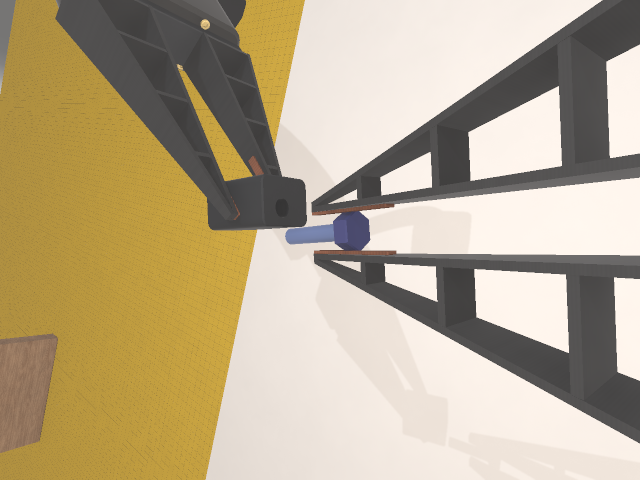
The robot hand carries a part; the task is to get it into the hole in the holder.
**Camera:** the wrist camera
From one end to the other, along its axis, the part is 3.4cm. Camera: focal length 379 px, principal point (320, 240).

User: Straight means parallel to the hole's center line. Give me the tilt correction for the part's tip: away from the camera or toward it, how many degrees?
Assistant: Toward the camera, 8°
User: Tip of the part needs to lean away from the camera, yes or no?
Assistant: No
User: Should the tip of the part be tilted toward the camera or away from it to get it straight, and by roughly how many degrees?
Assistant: Toward the camera, 8°
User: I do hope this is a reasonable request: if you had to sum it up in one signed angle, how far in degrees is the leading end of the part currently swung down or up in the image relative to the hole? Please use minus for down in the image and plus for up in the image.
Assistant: -2°
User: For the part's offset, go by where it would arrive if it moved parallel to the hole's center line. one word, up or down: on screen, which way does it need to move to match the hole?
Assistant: up
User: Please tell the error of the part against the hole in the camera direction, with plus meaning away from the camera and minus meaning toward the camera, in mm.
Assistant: +2 mm
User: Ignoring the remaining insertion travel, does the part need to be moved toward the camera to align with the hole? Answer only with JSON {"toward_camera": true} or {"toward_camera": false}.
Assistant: {"toward_camera": true}
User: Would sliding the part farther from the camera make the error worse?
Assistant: Yes
